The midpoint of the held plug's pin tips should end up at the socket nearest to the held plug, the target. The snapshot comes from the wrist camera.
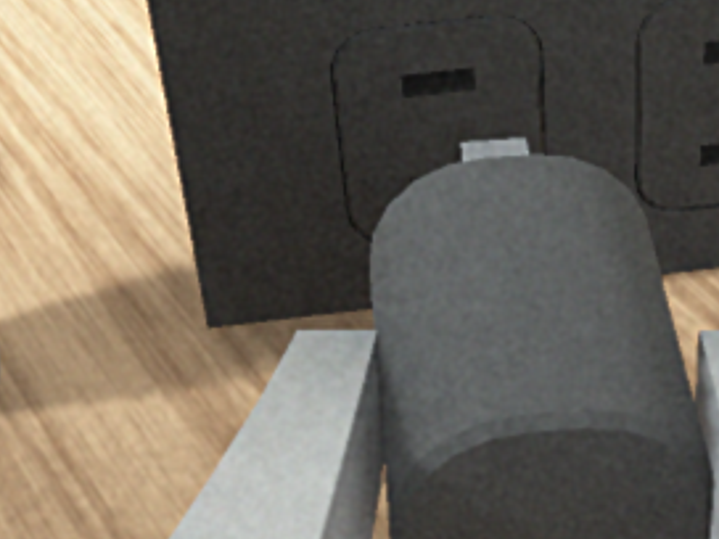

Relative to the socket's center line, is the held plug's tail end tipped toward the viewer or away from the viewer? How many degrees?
0°
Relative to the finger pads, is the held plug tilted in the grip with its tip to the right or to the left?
left
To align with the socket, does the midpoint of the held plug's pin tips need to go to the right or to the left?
left
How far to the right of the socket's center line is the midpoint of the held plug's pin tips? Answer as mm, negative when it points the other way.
3.8
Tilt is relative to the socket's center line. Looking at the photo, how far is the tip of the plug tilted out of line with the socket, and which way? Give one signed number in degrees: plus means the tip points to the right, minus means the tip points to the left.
2°
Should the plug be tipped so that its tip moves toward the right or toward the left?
Its tip should move toward the left.
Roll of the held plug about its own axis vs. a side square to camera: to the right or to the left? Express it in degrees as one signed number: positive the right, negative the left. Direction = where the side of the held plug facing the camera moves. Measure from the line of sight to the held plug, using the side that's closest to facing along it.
7
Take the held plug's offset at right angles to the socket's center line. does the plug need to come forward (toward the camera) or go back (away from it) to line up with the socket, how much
forward, 1.2 mm
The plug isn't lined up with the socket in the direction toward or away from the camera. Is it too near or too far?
Too far
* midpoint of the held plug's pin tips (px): (494, 197)
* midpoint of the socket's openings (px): (442, 135)
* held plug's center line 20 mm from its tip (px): (514, 323)
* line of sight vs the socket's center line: 34°
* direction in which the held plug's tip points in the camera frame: [-0.09, -0.65, 0.75]
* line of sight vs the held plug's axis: 36°
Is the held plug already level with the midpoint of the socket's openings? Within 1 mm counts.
no
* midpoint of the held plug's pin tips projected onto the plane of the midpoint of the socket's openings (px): (480, 136)
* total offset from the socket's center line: 4.0 mm
